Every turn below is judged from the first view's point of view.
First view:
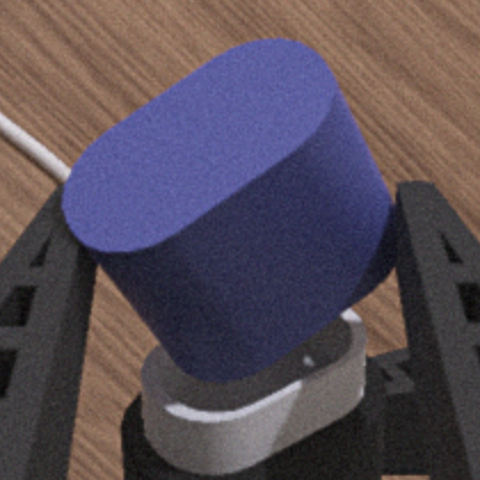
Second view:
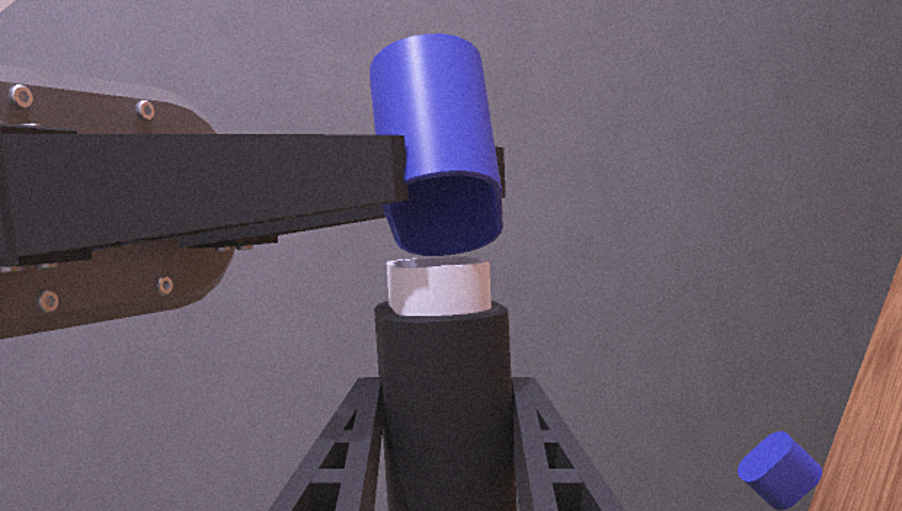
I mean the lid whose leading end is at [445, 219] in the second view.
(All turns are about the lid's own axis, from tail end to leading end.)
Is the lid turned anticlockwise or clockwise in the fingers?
Anticlockwise
